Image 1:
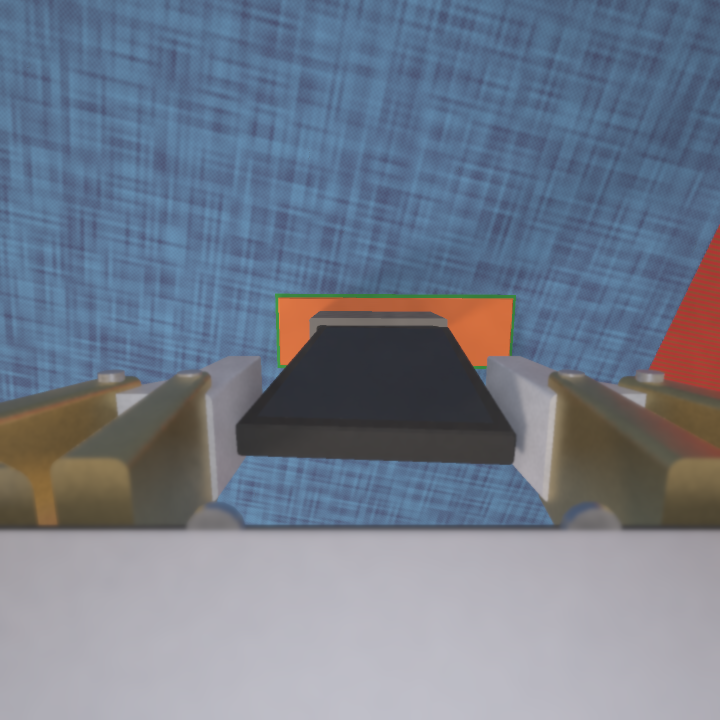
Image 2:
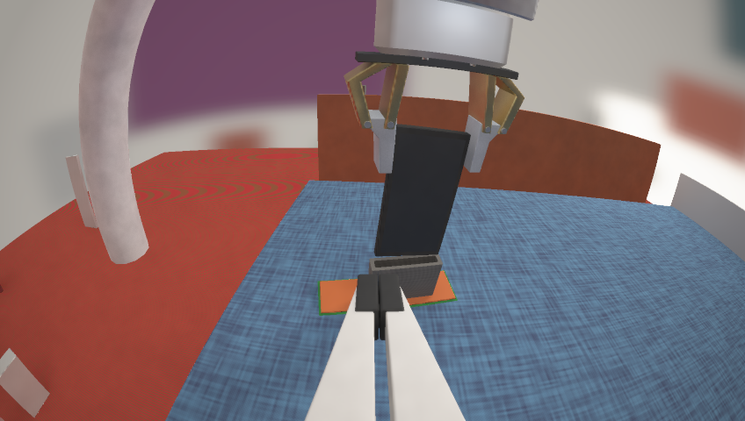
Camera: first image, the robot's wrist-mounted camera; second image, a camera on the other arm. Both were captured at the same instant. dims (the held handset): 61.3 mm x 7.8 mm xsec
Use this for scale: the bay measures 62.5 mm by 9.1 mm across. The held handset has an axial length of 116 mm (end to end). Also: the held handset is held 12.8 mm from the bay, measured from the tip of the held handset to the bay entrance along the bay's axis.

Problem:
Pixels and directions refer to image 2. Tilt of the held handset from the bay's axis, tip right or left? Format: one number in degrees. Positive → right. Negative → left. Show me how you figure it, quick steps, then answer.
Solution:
Tip at [406, 253]
50 mm back along its center line: [417, 206]
If it were straight, that would be at [415, 209]
The difference has a component of 2.3 px right
At about 1.21 px/mm, that's 2.3 / 1.21 = 1.9 mm
Its tail end leans asin(1.9 / 50) = 2° that way, so its tip points left
So: -2

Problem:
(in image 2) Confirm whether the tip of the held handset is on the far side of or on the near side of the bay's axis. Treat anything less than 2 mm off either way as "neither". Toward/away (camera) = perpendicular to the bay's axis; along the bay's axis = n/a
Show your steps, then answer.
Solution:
Tip at [406, 253], bay at [406, 261]
Gap along the axis ≈ 12.8 mm
Pushed straight in, it lands at [405, 263]
Its miss has a component of 1.8 px to the near side
Scale that way ≈ 0.73 px/mm
Offset = 1.8 / 0.73 = 2.5 mm
So: Near side

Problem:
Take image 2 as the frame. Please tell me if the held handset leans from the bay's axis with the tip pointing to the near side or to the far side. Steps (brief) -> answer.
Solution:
If it were straight, the held handset would be seen about 47° from end-on
It's seen about 53° from end-on
Its tail end leans 53 - 47 = 6° to the far side, so its tip points to the near side
So: Near side
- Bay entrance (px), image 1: [378, 334]
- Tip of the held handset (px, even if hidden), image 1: [383, 334]
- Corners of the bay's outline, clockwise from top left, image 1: [316, 325], [440, 325], [439, 343], [316, 342]
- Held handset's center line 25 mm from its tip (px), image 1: [382, 346]
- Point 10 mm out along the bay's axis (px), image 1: [379, 336]
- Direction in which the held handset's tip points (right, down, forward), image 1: [0.08, -0.27, 0.96]
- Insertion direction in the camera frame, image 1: [0.00, -0.18, 0.98]
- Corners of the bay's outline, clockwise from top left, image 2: [373, 260], [435, 255], [438, 261], [375, 267]
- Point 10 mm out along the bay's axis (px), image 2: [408, 254]
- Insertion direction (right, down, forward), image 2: [-0.06, 0.81, 0.58]
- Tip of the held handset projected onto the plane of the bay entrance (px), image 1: [382, 330]
